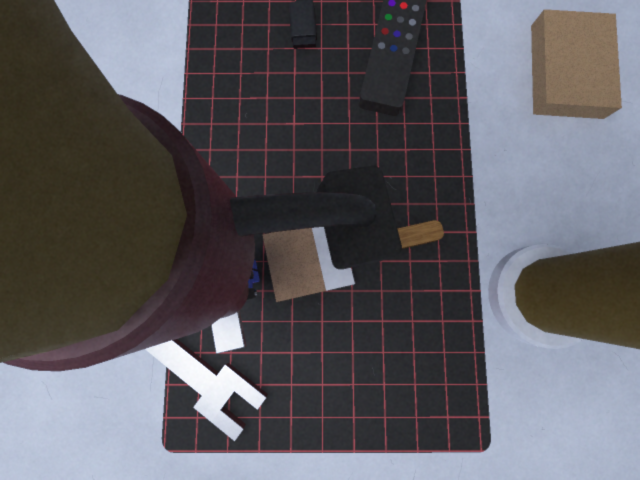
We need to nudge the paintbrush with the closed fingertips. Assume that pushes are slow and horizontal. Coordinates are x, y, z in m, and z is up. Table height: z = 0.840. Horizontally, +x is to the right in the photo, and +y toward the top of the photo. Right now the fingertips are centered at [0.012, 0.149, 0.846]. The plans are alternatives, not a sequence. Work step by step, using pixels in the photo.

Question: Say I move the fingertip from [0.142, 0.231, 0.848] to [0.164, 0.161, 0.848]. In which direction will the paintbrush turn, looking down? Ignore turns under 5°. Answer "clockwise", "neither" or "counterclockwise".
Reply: Center of mass: [336, 253]
Path: [389, 184] to [416, 259]
Looking along the push, its line passes 0.068 m left of the center of mass.
Pushing on the left turns it clockwise.
Answer: clockwise

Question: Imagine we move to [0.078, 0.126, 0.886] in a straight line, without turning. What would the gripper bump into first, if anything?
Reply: Path of the gripper's tip: [248, 272] to [321, 299]
Height above the table: 0.006 m to 0.046 m
Nothing is in the way.
Answer: Nothing

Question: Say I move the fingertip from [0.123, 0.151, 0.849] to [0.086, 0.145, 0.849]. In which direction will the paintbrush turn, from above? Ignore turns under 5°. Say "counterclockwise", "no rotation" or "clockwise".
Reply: Center of mass: [336, 253]
Path: [371, 270] to [329, 276]
Looking along the push, its line passes 0.020 m left of the center of mass.
Pushing on the left turns it clockwise.
Answer: clockwise

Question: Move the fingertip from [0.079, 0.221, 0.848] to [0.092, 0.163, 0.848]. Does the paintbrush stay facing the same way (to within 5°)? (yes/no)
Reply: Center of mass: [336, 253]
Path: [322, 194] to [336, 257]
The line of the push goes through the center of mass.
That leaves almost no lever to turn it.
Answer: yes

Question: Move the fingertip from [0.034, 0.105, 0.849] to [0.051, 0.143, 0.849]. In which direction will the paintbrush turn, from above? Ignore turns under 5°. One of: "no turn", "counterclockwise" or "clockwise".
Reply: Center of mass: [336, 253]
Path: [272, 322] to [291, 279]
Looking along the push, its line passes 0.027 m left of the center of mass.
Pushing on the left turns it clockwise.
Answer: clockwise

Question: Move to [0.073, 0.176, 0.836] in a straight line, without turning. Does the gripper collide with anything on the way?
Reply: Path of the gripper's tip: [248, 272] to [316, 244]
Height above the table: 0.006 m to -0.004 m
After 0.013 m, a finger hits the paintbrush at [271, 275].
Answer: Yes.
